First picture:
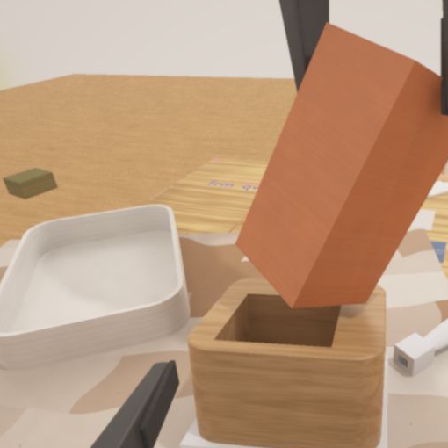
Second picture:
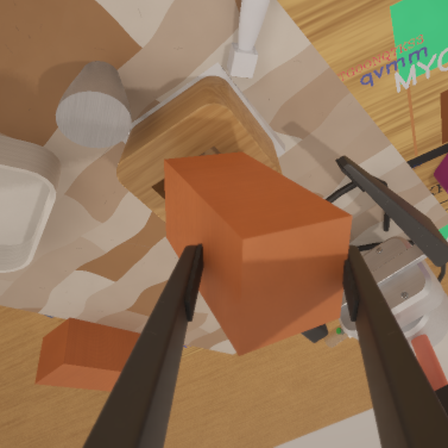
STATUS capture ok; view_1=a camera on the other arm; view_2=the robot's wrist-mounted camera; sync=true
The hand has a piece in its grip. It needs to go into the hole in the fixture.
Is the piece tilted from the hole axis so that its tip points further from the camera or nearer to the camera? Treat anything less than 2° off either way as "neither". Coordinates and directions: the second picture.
Further
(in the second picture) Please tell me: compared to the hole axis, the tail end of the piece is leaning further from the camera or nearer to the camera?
Nearer
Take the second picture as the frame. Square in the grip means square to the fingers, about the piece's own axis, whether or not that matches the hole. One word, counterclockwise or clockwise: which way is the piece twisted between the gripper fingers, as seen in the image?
clockwise
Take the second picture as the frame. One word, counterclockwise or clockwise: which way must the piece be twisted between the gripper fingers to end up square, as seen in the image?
counterclockwise
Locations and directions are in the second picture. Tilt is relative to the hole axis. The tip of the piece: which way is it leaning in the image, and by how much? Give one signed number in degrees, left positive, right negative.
21°
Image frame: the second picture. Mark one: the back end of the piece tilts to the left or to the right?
right
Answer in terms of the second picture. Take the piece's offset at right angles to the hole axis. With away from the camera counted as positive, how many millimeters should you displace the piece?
9.9 mm
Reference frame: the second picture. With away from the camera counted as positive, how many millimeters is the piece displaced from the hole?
-9.9 mm
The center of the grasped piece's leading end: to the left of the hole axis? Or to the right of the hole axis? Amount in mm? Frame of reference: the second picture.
0.9 mm left
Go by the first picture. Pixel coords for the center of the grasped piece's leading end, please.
(301, 274)
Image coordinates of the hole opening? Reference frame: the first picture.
(284, 317)
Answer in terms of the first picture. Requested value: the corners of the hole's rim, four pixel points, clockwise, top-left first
(247, 293), (343, 298), (331, 347), (213, 339)
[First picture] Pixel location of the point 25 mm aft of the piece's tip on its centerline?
(328, 218)
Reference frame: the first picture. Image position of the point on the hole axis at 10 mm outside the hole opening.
(283, 293)
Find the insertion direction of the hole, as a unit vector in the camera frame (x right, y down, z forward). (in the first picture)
[0.00, 0.94, 0.33]
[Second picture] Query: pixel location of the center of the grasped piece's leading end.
(205, 193)
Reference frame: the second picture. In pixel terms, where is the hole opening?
(206, 192)
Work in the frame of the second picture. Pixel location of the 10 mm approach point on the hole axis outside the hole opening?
(206, 203)
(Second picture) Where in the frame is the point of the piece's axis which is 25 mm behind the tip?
(225, 213)
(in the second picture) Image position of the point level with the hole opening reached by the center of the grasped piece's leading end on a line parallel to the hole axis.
(205, 177)
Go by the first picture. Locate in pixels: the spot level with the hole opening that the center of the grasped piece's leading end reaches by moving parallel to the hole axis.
(302, 308)
